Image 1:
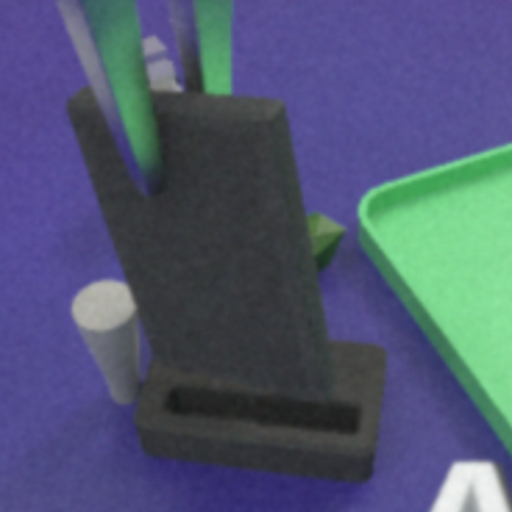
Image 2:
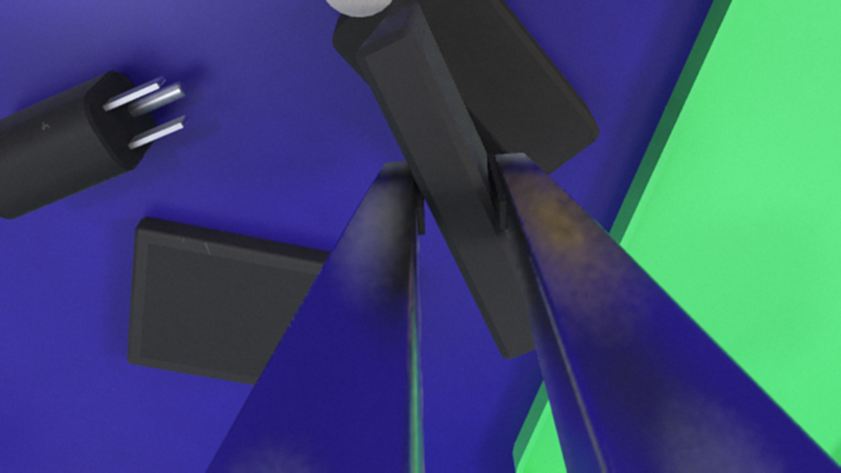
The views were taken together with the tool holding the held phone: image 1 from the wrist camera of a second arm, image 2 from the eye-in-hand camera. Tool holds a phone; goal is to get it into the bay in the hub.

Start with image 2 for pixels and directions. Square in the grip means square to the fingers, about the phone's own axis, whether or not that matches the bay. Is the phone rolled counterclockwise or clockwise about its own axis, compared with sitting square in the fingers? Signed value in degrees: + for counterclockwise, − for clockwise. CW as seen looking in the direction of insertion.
21
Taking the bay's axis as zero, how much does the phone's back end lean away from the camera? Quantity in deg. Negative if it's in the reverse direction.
-11
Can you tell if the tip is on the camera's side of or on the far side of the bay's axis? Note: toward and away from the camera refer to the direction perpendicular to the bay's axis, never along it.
Camera's side
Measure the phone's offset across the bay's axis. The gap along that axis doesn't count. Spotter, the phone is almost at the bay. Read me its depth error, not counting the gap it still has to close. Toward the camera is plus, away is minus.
+6.8 mm
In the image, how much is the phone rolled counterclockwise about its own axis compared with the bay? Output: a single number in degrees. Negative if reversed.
-15
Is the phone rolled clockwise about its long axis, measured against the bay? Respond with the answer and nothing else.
Yes
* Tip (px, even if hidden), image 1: [244, 375]
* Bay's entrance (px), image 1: [261, 408]
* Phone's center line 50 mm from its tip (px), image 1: [207, 246]
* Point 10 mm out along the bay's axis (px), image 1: [260, 389]
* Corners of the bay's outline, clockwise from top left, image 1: [171, 383], [361, 405], [357, 434], [163, 410]
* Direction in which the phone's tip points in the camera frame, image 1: [0.14, 0.72, 0.68]
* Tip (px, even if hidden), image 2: [446, 107]
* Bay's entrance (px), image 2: [447, 115]
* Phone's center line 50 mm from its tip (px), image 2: [452, 146]
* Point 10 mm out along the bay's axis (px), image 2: [448, 128]
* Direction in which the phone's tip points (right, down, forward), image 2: [0.01, -0.32, 0.95]
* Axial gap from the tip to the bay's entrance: 11.1 mm
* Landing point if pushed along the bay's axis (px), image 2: [445, 94]
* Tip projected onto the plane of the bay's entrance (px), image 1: [246, 396]
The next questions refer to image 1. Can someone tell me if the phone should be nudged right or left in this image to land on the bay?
It should be nudged right.
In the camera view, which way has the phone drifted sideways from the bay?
To the left
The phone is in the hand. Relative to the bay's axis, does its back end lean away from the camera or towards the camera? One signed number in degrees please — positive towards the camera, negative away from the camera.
-9
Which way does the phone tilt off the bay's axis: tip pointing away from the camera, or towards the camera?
Towards
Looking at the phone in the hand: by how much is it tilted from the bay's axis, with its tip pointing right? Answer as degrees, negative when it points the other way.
7
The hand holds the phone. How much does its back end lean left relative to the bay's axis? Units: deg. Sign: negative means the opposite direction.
7
